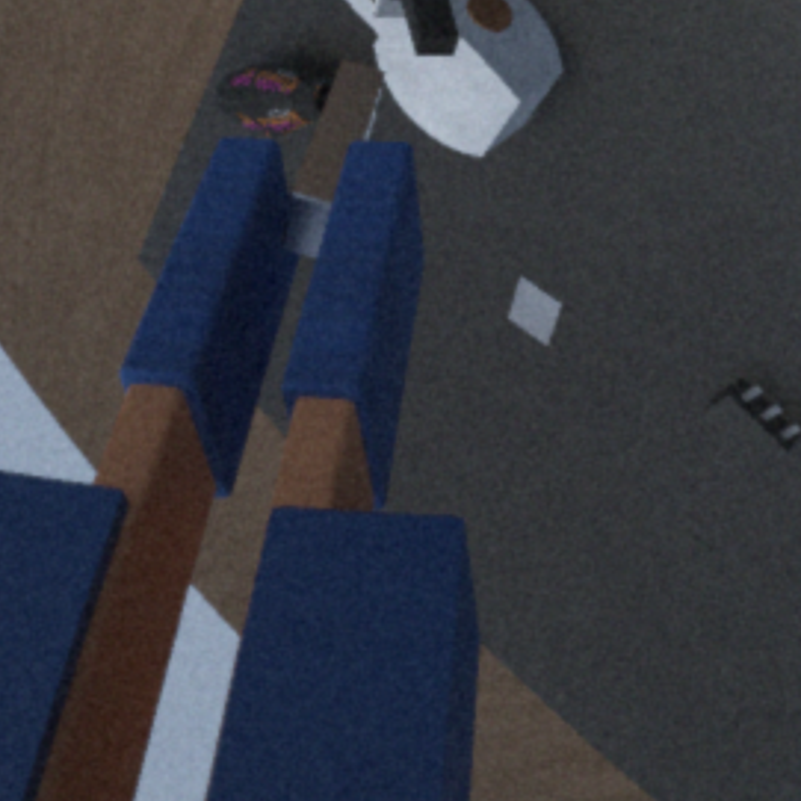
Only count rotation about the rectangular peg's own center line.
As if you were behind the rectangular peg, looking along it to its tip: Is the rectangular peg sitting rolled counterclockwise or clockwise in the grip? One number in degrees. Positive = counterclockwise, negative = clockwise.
-17
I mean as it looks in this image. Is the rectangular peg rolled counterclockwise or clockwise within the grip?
Clockwise
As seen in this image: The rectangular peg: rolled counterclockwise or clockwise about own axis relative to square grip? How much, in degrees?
Clockwise, 17°
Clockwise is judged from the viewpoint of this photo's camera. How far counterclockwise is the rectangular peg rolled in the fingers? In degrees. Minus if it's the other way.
-17
